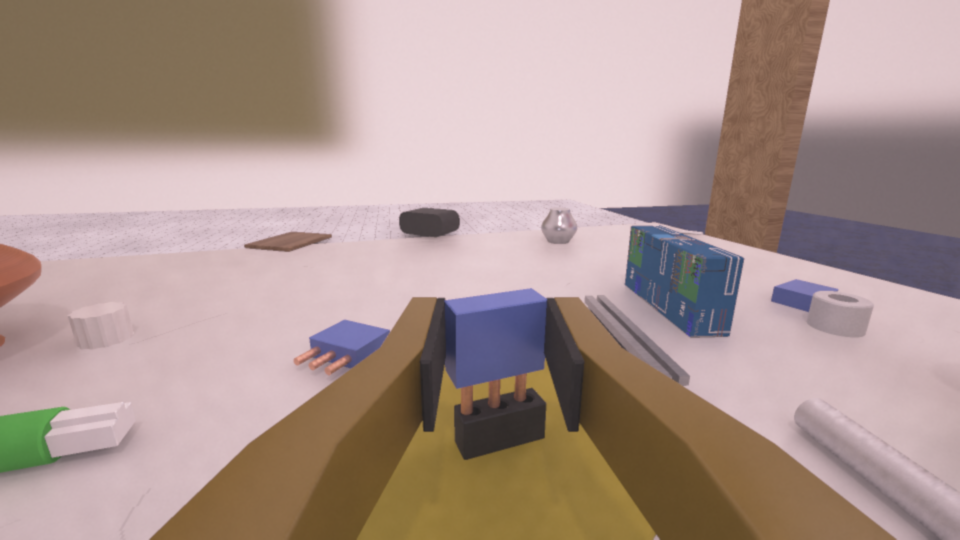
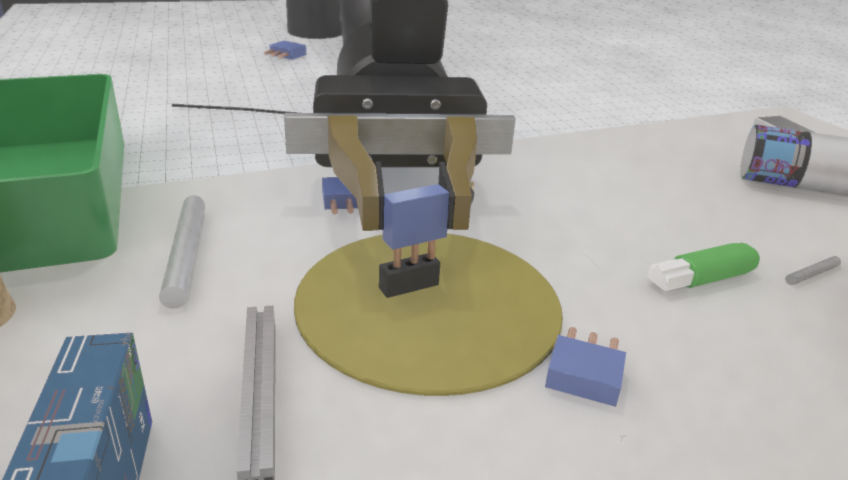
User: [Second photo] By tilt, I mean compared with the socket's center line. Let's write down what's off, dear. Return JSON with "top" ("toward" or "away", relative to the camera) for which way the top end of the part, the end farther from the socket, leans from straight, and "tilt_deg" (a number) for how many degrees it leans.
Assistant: {"top": "away", "tilt_deg": 2}

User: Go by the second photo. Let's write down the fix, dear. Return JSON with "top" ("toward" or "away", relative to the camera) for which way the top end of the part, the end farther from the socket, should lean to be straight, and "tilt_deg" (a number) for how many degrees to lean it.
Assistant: {"top": "toward", "tilt_deg": 2}

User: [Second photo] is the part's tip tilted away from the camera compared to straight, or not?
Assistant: no

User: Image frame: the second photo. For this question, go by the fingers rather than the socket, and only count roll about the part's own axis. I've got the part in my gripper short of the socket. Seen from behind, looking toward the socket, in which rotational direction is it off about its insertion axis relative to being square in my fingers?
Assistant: Counter-clockwise

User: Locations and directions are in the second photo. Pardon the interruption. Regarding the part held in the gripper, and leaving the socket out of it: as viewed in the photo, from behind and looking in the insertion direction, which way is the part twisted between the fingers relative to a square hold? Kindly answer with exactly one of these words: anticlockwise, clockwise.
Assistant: anticlockwise

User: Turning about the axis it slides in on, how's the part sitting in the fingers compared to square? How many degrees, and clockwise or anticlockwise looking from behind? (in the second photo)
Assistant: 22 degrees anticlockwise

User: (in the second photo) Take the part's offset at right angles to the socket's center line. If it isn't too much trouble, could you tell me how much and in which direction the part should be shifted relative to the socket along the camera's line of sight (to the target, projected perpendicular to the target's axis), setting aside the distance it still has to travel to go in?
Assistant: 1 mm toward the camera

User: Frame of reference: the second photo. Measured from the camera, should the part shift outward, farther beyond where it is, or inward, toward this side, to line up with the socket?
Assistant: Inward

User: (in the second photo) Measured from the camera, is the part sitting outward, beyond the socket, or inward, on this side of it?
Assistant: Outward

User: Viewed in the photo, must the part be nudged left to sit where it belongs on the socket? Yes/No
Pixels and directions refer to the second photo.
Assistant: Yes
